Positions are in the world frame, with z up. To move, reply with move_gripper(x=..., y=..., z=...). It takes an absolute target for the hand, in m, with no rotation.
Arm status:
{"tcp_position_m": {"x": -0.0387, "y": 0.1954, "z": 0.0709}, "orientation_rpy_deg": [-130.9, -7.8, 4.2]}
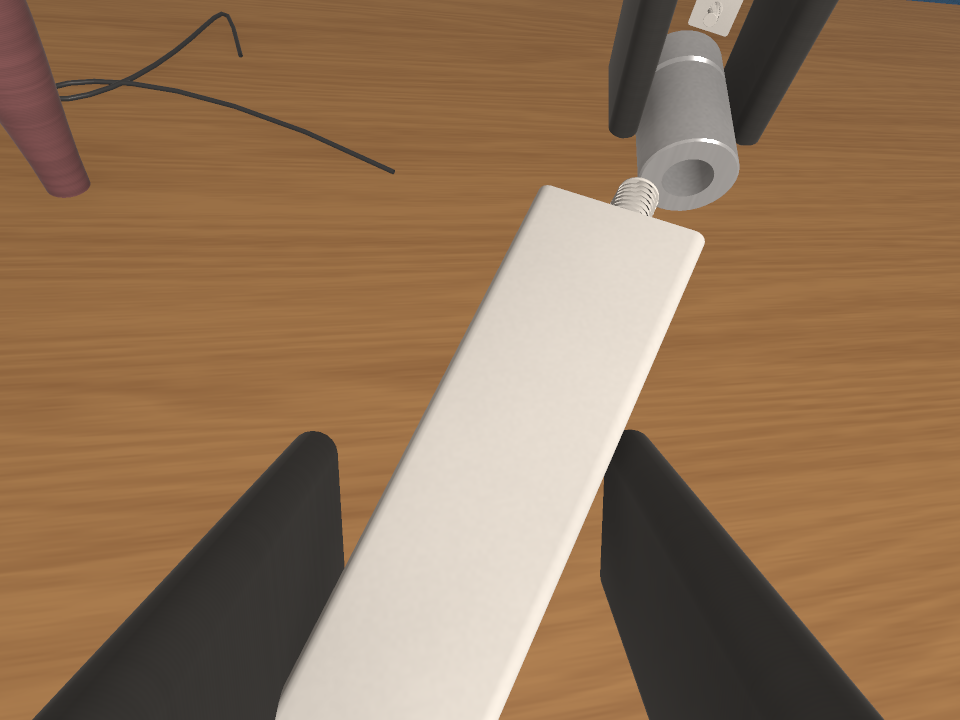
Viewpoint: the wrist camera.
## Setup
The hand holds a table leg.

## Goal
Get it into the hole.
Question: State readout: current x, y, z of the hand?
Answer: {"x": -0.0387, "y": 0.1954, "z": 0.0709}
